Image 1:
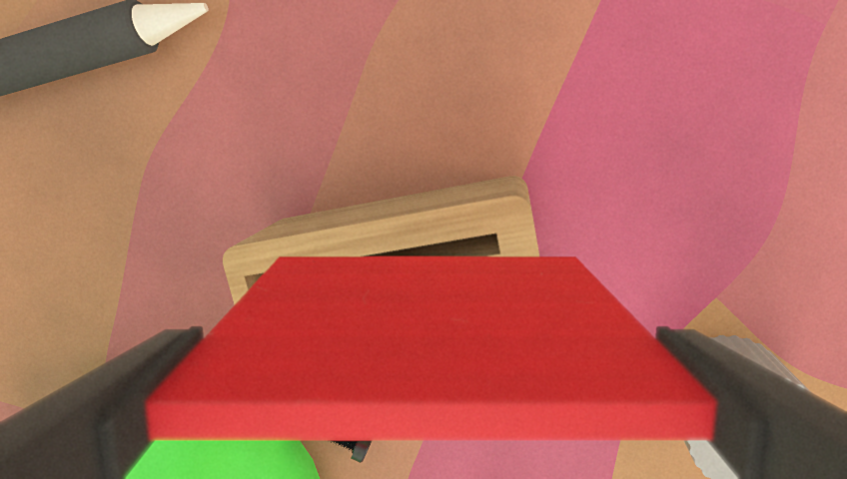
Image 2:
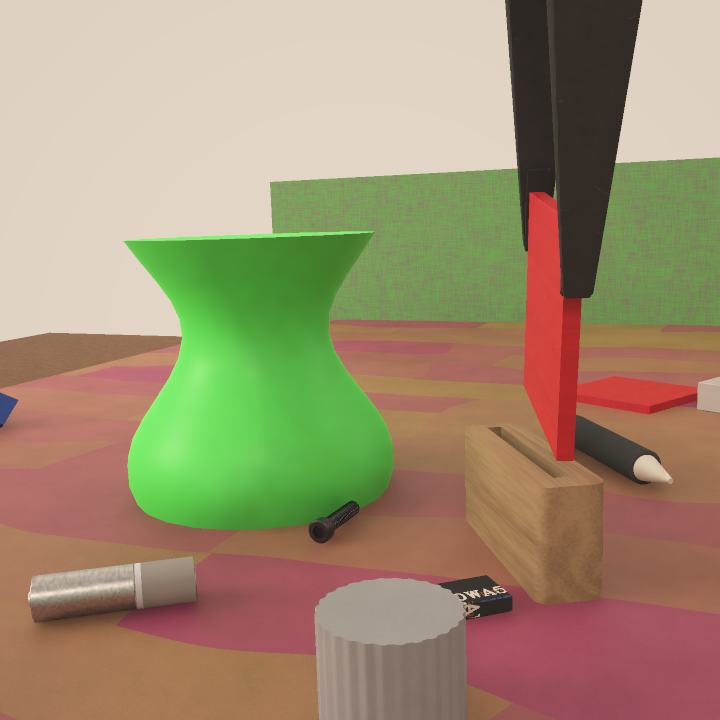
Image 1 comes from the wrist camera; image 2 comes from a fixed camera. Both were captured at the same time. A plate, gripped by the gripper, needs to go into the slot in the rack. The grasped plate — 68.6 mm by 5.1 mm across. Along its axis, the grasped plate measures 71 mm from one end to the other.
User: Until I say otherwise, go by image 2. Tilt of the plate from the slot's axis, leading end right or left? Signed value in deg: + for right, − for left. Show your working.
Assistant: Leading end at (545, 419)
50 mm back along its center line: (551, 271)
If it were straight, that would be at (545, 268)
The difference has a component of 5.3 px right
At about 3.2 px/mm, that's 5.3 / 3.2 = 1.7 mm
Its back end leans asin(1.7 / 50) = 2° that way, so its leading end points left
So: -2

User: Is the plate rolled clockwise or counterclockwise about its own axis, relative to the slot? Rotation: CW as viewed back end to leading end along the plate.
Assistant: clockwise

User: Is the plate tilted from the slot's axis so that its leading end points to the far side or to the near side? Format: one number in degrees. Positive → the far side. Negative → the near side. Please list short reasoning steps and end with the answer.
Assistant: If it were straight, the plate would be seen about 77° from end-on
It's seen about 69° from end-on
Its back end leans 77 - 69 = 8° to the near side, so its leading end points to the far side
So: 8

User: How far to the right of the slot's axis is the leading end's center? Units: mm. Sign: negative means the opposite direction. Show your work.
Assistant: Leading end at (545, 419), slot at (524, 449)
Gap along the axis ≈ 15.1 mm
Pushed straight in, it lands at (545, 463)
Its miss has a component of 21.3 px right
Scale that way ≈ 2.94 px/mm
Offset = 21.3 / 2.94 = 7.2 mm
So: 7.2

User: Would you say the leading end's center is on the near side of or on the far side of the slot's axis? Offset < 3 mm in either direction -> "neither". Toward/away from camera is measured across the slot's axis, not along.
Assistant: near side

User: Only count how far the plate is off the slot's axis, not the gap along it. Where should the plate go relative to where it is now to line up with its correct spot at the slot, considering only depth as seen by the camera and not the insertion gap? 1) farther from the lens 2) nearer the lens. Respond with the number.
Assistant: 1
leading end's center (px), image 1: (427, 266)
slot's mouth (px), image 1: (368, 265)
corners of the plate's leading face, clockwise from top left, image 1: (279, 256), (575, 256), (574, 277), (280, 277)
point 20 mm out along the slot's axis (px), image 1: (348, 288)
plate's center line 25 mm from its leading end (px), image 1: (428, 300)
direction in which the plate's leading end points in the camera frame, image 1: [0.00, -0.22, 0.98]
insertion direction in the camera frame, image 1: [0.14, -0.23, 0.96]
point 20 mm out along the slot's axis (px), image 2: (524, 394)
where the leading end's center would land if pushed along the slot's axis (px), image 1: (435, 250)

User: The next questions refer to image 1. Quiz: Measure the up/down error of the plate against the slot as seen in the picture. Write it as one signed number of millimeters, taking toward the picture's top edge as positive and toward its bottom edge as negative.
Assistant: +4.6 mm

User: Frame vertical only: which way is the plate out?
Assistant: Toward the top

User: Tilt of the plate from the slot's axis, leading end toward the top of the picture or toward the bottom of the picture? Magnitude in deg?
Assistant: 1° down

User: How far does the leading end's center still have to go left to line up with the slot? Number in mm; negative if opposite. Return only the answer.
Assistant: 17.7

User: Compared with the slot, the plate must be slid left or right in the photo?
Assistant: Left
